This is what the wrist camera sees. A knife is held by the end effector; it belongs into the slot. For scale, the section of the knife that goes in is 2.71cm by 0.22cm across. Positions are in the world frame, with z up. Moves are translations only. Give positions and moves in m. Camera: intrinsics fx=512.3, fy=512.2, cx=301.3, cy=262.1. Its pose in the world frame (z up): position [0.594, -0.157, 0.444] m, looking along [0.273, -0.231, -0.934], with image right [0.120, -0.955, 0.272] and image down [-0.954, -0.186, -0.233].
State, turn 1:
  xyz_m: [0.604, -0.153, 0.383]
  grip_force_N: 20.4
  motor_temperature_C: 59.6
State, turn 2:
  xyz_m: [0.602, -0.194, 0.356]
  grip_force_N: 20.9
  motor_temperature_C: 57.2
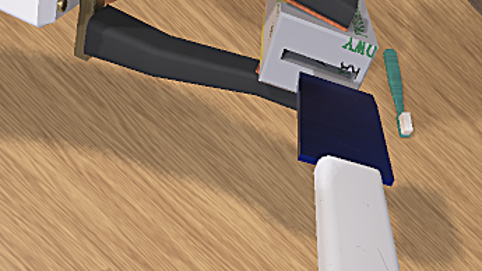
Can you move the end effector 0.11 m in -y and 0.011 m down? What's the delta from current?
[0.000, -0.110, -0.011]
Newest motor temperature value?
57.2 C
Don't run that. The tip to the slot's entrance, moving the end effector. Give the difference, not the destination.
[0.018, 0.003, -0.016]
